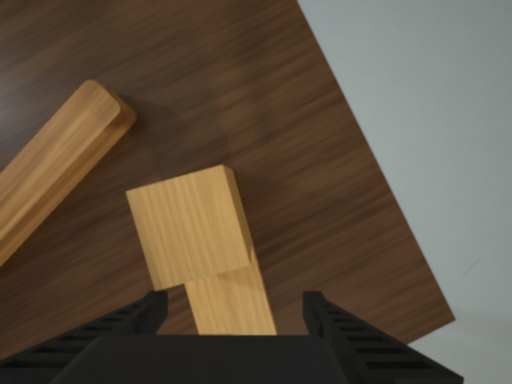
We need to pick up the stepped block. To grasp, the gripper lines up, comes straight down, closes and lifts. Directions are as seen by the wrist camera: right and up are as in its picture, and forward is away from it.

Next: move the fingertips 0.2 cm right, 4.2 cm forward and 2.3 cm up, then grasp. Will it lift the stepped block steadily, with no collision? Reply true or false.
false

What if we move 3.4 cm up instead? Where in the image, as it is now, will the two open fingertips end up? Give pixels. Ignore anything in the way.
(168, 238) and (302, 239)

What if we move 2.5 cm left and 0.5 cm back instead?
(115, 307) and (254, 307)

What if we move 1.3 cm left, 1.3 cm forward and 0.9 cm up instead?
(152, 277) and (275, 278)

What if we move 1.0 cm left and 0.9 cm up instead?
(148, 286) and (282, 286)
